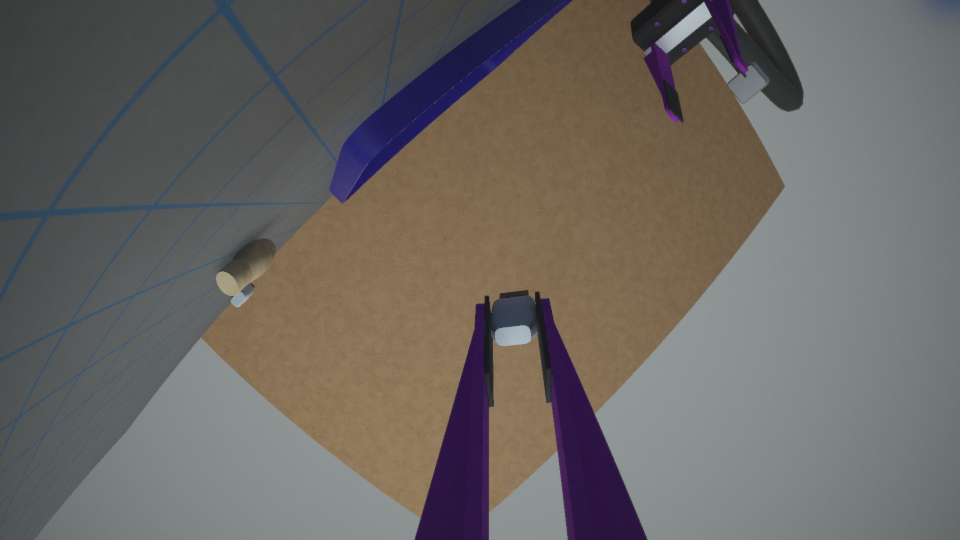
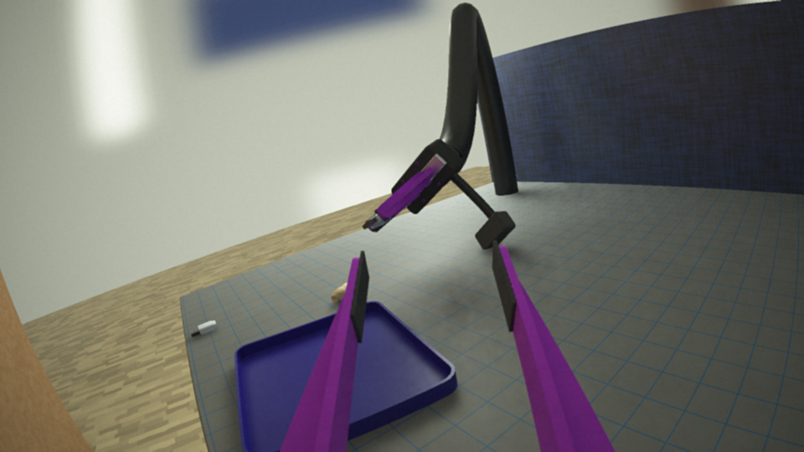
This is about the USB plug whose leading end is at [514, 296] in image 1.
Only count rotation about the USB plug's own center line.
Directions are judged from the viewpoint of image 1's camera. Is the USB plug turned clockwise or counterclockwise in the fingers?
counterclockwise
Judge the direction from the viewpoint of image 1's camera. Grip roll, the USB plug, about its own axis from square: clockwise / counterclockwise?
counterclockwise
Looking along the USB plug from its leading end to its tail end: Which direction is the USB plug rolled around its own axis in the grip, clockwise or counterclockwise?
clockwise
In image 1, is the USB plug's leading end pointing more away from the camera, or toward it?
away
